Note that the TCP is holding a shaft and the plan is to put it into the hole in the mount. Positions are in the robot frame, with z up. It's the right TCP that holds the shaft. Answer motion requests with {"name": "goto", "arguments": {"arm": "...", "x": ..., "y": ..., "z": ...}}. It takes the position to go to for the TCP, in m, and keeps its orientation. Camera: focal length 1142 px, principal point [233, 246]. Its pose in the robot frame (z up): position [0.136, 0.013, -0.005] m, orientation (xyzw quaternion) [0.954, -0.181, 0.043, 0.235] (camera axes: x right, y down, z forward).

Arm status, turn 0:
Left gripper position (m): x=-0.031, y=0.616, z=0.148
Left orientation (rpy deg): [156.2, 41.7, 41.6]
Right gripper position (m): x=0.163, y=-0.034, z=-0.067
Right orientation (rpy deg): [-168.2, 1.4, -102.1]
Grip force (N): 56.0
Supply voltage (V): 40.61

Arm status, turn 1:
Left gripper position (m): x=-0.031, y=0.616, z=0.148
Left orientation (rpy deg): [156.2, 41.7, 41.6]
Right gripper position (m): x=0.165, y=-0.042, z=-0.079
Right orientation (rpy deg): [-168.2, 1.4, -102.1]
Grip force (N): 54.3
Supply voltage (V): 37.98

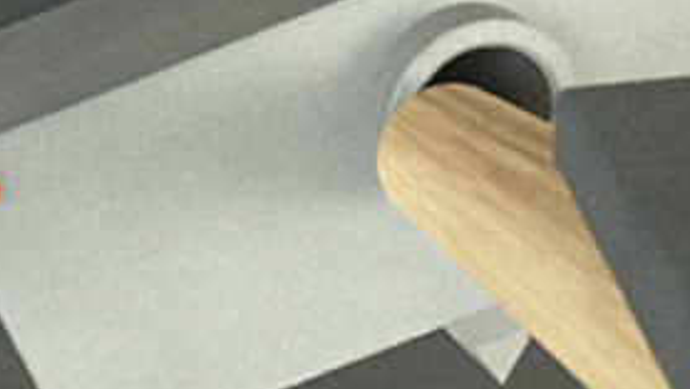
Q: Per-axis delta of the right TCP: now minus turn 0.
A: x=0.002, y=-0.008, z=-0.012

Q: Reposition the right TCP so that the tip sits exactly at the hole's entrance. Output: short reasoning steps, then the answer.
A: Now at x=0.165, y=-0.042, z=-0.079
Move by x=0.006, y=0.002, z=-0.001
x: 0.165 + 0.006 = 0.171
y: -0.042 + 0.002 = -0.040
z: -0.079 - 0.001 = -0.080
Answer: {"name": "goto", "arguments": {"arm": "right", "x": 0.171, "y": -0.040, "z": -0.080}}

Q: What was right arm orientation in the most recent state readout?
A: [-168.2, 1.4, -102.1]

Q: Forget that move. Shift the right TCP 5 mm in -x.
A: {"name": "goto", "arguments": {"arm": "right", "x": 0.160, "y": -0.042, "z": -0.079}}
